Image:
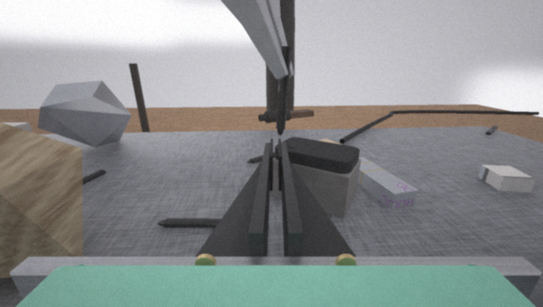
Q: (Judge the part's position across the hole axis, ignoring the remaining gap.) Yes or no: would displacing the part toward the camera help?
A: Yes
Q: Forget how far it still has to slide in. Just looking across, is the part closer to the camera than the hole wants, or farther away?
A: farther away
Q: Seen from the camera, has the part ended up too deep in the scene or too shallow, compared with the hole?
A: Too deep
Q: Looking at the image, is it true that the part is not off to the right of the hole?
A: Yes
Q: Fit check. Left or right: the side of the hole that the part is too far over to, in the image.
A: Left
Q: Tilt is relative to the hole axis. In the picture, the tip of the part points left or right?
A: left
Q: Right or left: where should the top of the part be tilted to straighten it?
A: left
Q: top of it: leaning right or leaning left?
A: right
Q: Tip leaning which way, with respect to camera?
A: Toward the camera.
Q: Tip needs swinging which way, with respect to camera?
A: Away from the camera.
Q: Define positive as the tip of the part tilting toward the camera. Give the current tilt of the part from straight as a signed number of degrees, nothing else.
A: 3.3
